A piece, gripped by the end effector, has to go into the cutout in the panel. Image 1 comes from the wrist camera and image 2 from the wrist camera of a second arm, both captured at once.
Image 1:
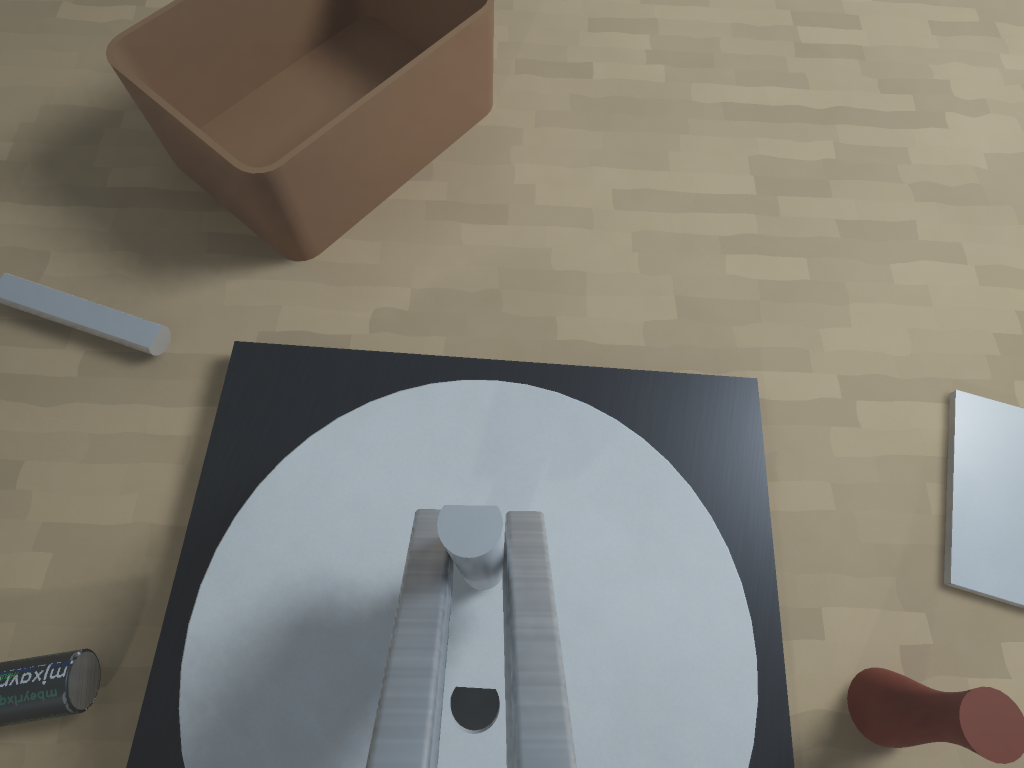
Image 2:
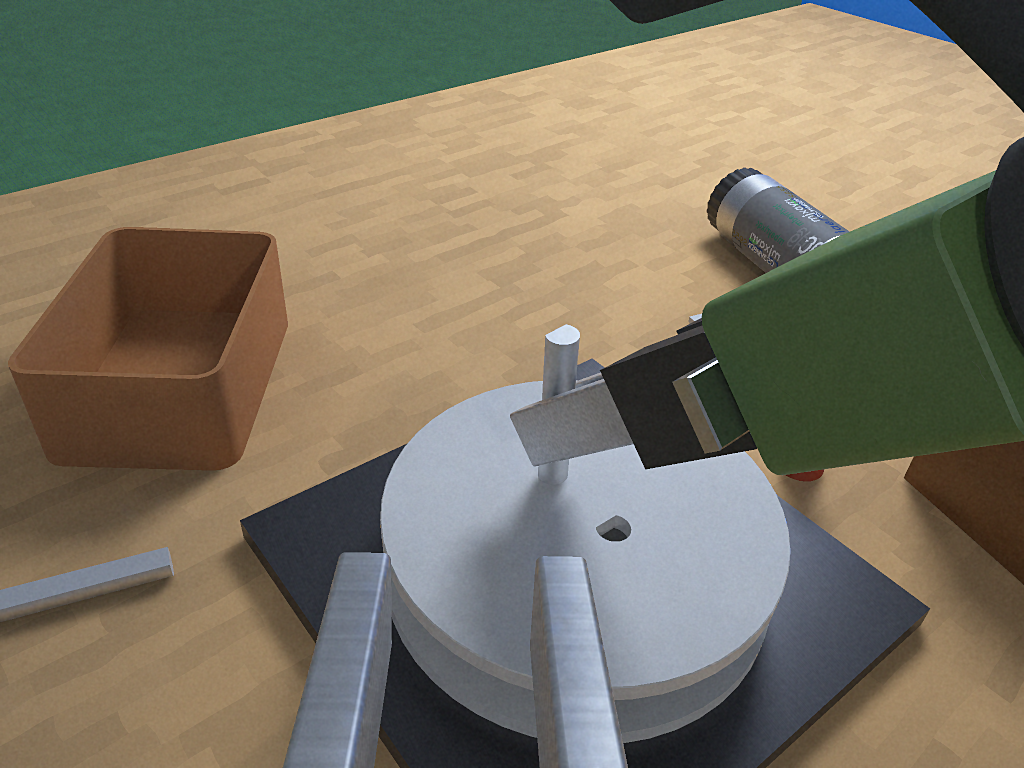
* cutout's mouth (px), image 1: (474, 705)
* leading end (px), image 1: (483, 568)
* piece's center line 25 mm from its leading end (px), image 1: (479, 556)
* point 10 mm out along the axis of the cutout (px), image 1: (473, 708)
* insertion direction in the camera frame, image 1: [-0.05, 0.38, 0.92]
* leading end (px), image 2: (552, 473)
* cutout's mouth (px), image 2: (613, 527)
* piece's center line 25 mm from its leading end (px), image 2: (556, 427)
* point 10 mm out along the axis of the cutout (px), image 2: (616, 509)
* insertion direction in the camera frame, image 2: [-0.05, 0.78, 0.62]
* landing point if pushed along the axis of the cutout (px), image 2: (552, 474)
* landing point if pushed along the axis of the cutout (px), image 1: (483, 568)
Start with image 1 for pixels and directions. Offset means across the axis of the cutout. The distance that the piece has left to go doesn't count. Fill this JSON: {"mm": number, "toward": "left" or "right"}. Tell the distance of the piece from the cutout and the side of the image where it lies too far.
{"mm": 1.5, "toward": "right"}
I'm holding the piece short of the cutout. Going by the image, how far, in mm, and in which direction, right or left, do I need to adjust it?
1.5 mm, left
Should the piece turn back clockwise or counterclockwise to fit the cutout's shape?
clockwise
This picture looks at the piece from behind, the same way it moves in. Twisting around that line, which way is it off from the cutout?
Counterclockwise.
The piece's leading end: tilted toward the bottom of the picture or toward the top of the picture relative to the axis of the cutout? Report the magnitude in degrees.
0°
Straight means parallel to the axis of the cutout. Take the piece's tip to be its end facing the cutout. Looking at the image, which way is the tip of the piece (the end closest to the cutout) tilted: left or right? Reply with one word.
right
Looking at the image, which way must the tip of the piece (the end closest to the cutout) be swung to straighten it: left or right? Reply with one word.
left
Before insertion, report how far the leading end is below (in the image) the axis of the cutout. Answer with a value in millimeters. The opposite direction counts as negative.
-34.5
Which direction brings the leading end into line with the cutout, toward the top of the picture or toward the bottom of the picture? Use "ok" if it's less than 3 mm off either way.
down
